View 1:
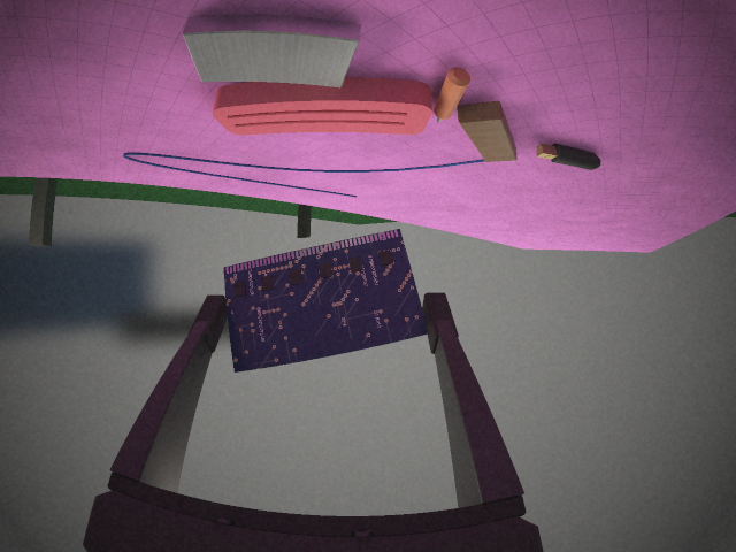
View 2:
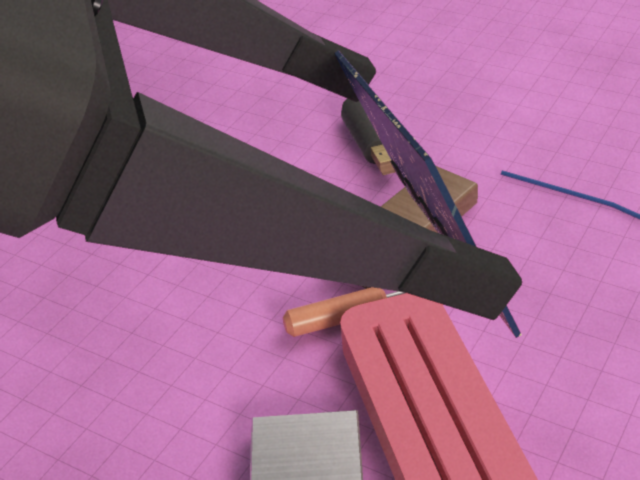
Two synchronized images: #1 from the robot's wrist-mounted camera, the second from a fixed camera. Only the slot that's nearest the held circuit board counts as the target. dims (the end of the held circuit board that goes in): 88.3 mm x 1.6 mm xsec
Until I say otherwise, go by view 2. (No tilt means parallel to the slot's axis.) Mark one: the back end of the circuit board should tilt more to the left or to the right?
right
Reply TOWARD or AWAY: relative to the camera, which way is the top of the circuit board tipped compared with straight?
AWAY
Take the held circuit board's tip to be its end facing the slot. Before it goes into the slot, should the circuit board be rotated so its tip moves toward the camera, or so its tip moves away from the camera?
It should be rotated so its tip moves away from the camera.
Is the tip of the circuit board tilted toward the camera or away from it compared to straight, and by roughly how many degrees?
Toward the camera, 5°
